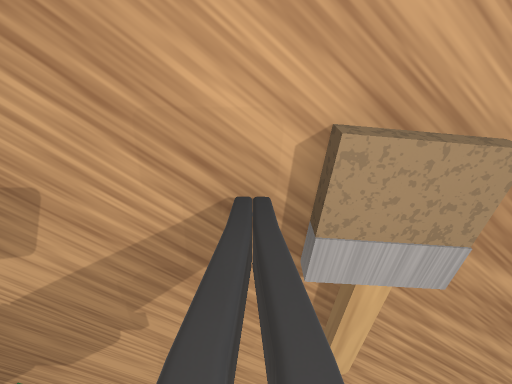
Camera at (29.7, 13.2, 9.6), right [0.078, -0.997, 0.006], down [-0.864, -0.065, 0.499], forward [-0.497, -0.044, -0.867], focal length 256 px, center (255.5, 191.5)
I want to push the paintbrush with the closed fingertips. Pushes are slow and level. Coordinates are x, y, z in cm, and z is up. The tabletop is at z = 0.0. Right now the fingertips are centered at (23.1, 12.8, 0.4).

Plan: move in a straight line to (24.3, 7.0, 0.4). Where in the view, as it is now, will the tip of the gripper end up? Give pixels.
(389, 204)

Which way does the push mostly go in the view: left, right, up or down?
right

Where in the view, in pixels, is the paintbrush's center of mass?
(377, 257)

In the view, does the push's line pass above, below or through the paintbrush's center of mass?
Above it

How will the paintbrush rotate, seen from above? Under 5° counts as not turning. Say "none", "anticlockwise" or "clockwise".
clockwise
